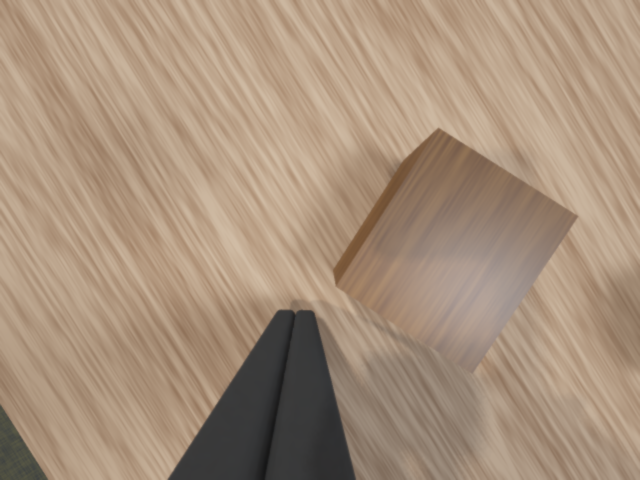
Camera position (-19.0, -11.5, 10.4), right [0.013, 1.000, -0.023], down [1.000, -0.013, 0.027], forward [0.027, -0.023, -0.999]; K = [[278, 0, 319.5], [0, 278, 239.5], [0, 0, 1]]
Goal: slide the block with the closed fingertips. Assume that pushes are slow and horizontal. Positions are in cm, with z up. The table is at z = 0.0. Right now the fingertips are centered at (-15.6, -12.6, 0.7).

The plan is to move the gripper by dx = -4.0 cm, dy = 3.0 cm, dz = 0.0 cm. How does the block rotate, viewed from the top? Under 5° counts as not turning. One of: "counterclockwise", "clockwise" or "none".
clockwise
